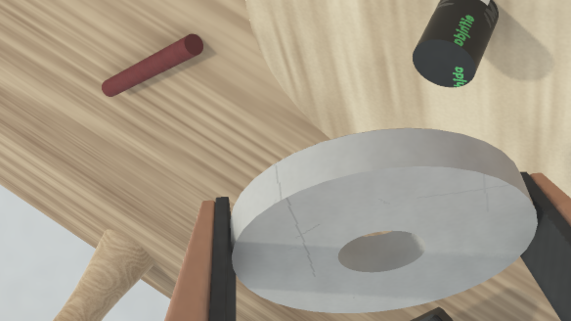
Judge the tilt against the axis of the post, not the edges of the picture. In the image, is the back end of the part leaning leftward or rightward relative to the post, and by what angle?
Rightward, 32°

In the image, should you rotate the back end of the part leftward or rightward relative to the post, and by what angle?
Leftward, 32°

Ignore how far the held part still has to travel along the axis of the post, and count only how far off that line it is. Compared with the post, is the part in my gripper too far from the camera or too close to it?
It's too close to the camera.

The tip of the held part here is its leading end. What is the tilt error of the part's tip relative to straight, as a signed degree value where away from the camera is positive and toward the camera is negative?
+5°

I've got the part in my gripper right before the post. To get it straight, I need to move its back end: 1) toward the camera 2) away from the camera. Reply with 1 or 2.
2

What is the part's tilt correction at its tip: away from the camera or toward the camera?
The tip needs 5° toward the camera.
